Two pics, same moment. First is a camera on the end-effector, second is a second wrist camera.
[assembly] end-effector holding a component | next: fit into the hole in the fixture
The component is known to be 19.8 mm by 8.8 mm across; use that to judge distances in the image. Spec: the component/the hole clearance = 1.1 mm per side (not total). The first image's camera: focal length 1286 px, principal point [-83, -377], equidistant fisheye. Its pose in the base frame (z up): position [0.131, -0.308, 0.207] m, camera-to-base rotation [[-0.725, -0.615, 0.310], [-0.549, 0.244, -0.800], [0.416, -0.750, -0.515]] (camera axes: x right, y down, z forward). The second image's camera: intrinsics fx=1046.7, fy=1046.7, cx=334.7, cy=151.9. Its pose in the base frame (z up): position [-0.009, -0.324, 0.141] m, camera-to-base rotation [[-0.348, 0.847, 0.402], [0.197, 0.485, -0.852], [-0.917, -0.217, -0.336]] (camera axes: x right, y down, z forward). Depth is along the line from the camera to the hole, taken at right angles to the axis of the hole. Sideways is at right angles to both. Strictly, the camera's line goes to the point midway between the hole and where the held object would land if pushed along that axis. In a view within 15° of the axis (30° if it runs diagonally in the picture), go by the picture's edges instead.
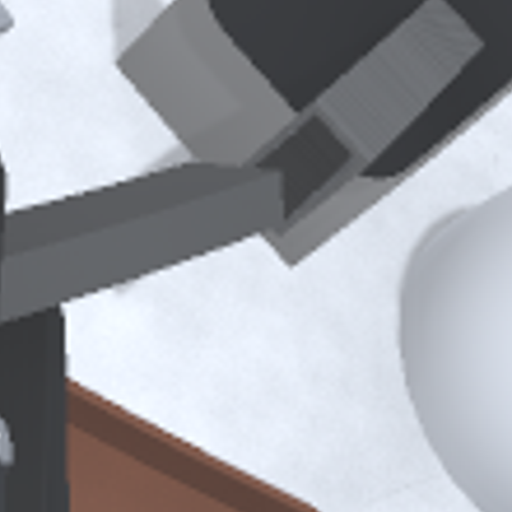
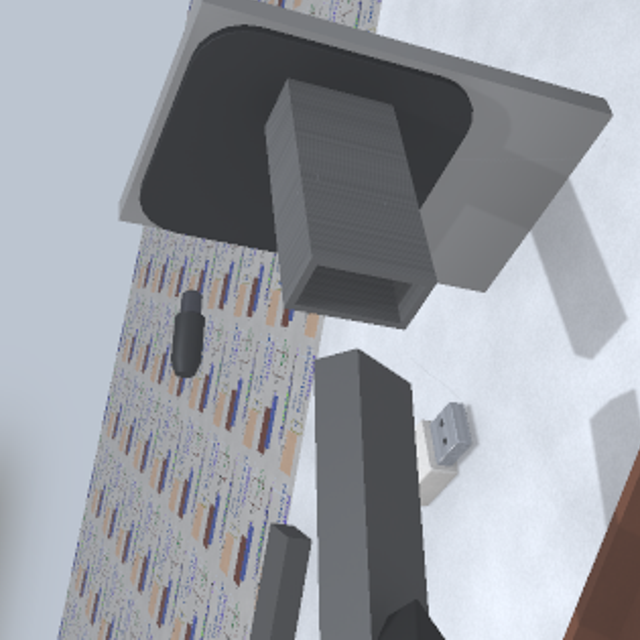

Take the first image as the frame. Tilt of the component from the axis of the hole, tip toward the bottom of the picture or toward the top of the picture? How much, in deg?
down, 15°
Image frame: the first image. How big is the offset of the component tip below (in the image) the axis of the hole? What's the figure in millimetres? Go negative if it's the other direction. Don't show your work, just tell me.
-4.0
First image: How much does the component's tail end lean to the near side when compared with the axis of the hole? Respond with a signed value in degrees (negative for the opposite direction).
-1
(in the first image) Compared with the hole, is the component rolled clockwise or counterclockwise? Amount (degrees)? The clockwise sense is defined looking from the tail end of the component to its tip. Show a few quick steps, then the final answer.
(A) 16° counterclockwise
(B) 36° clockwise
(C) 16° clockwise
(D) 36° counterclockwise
Across its tip, its midline runs from [234, 166] to [237, 217]
Matched to the hole, that would run from [223, 169] to [249, 214]
So it's rolled about 36° clockwise
Final answer: B
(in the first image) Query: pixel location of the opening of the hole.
[296, 171]
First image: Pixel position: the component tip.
[236, 192]
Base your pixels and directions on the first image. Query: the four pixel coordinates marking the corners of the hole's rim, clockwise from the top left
[238, 179], [315, 112], [358, 161], [278, 226]
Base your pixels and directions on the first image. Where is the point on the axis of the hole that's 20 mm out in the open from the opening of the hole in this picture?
[234, 225]
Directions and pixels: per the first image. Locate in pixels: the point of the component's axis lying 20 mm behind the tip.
[144, 222]
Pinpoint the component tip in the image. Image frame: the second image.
[363, 372]
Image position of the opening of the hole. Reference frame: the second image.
[360, 295]
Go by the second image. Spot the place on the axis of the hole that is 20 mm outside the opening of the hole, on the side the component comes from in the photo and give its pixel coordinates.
[376, 384]
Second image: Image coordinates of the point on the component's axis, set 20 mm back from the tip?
[369, 485]
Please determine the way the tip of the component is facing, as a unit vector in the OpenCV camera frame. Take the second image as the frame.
[-0.03, -0.83, 0.56]
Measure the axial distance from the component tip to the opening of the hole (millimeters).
14.4 mm
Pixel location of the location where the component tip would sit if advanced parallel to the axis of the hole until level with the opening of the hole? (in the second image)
[353, 309]
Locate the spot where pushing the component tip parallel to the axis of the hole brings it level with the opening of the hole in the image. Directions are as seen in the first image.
[280, 154]
